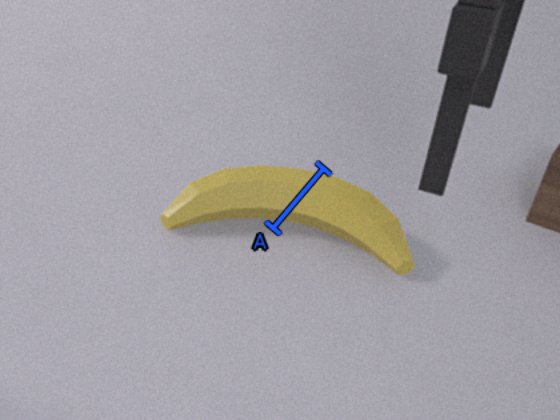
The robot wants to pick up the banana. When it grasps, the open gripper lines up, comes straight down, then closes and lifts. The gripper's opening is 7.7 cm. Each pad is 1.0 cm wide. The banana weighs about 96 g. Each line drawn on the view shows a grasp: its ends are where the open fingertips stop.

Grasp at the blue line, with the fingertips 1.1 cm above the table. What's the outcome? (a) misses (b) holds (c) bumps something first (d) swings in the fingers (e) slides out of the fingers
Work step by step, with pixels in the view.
Open fingertips: [273, 228] and [323, 168]
Way in: clear.
The fingers overlap it by 1.9 cm from their tips.
Width at the pads: 3.6 cm
Once gripped, the pads press on it about 10° from head-on.
Weight: about 96 g
Center of mass: [291, 204], 0.9 cm horizontally from the middle of where it's gripped
The pads can hold that.
Answer: b
